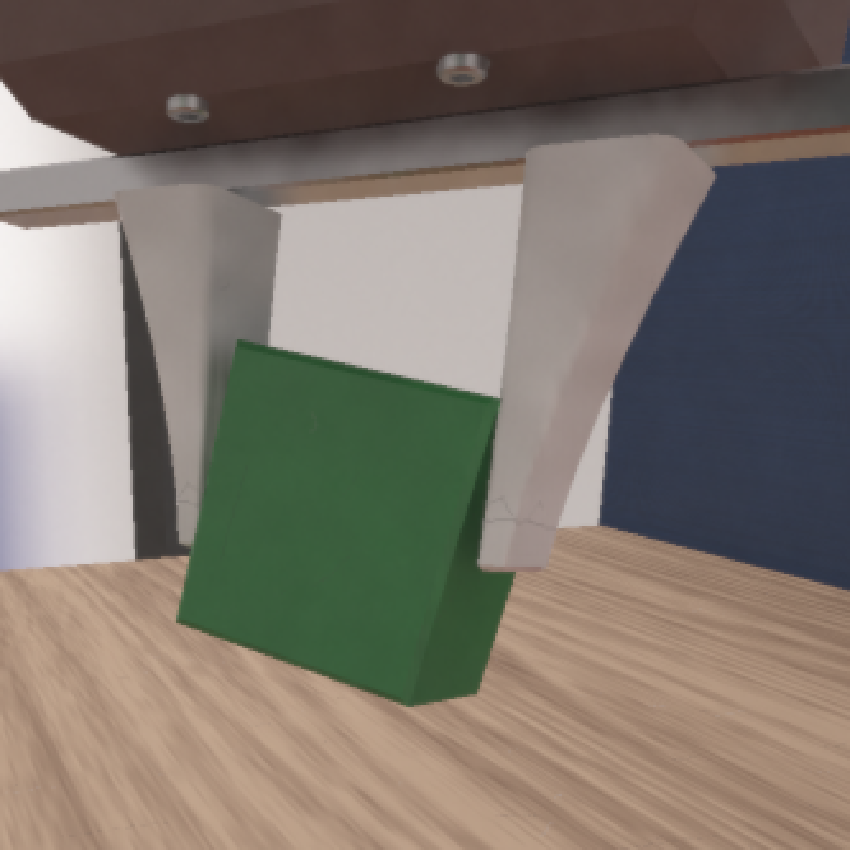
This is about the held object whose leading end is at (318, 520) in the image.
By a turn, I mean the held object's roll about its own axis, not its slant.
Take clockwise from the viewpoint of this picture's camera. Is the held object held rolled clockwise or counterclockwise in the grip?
Clockwise
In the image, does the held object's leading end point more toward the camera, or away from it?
Toward
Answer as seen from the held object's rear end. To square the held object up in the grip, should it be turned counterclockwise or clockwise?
Clockwise
